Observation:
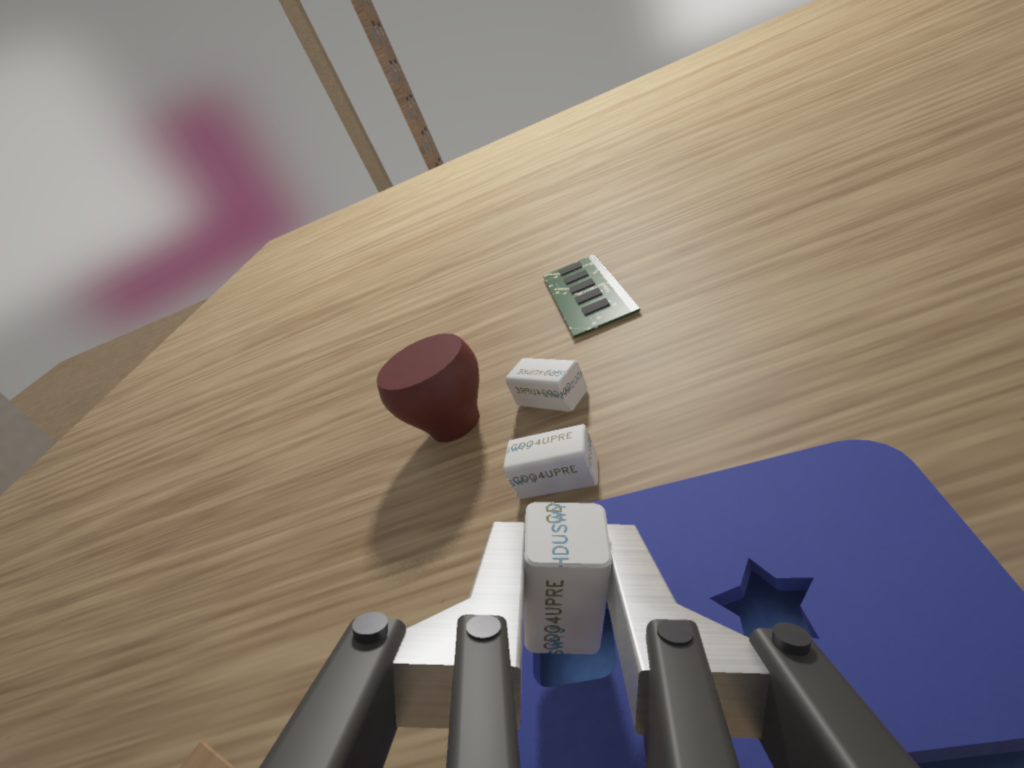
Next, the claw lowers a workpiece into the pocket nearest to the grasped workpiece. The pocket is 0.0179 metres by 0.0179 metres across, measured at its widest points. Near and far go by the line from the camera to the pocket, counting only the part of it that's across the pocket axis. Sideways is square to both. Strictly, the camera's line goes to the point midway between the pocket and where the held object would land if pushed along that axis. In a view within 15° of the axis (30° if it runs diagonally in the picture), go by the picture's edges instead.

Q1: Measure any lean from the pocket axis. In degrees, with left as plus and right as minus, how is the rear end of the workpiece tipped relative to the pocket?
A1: -20°

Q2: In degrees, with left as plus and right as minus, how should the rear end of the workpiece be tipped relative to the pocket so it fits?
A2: +20°
